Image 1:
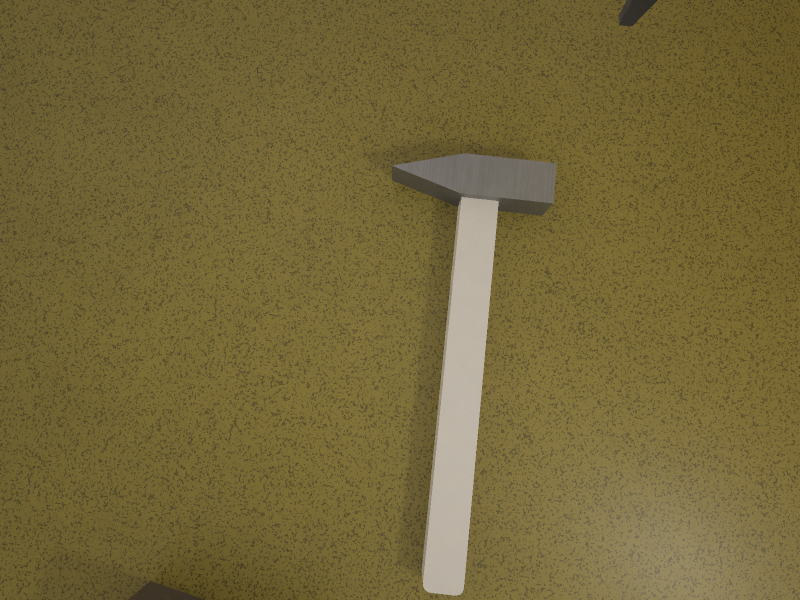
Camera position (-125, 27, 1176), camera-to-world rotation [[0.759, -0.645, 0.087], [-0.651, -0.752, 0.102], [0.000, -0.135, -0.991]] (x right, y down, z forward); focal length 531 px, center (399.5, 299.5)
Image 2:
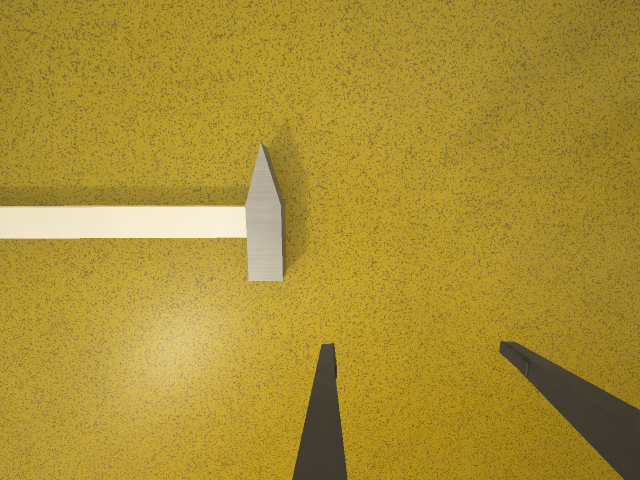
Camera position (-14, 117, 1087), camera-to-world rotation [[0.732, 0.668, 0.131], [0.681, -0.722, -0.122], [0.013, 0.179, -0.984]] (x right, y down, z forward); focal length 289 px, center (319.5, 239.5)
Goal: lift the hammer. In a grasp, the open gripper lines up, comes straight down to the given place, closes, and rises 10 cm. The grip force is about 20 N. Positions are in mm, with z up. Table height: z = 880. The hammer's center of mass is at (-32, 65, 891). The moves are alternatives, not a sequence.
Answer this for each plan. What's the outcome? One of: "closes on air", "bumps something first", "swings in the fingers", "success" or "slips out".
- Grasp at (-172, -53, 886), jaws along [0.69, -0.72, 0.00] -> swings in the fingers
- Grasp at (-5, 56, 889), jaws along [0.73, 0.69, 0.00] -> success
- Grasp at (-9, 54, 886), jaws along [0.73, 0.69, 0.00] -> success
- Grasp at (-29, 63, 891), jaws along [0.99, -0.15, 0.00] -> bumps something first
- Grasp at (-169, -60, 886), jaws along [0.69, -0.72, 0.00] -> swings in the fingers
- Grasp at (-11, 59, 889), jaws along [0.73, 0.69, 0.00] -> success
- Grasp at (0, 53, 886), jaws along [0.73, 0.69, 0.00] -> success
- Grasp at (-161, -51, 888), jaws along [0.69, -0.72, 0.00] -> swings in the fingers
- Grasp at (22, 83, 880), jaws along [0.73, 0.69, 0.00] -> bumps something first
